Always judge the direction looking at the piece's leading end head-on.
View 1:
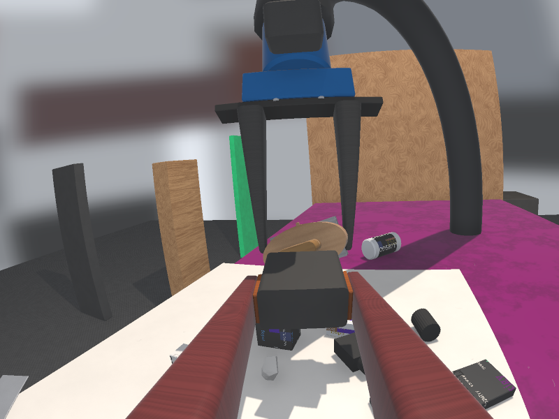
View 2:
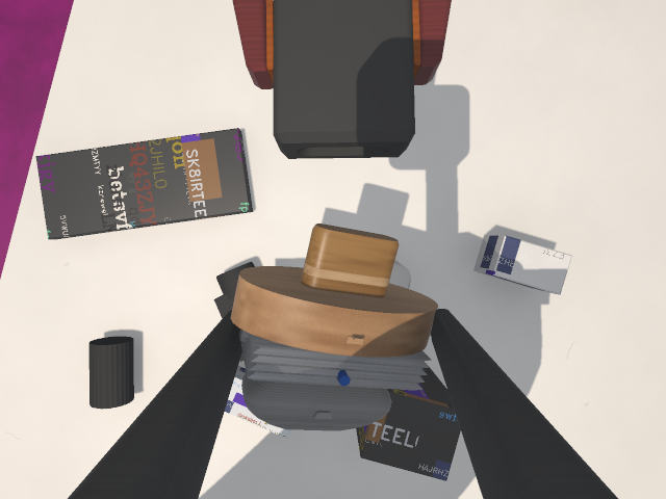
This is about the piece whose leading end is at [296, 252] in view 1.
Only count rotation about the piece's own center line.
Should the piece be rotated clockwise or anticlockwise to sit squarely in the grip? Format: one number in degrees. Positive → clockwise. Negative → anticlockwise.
17

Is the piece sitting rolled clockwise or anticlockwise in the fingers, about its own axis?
Anticlockwise
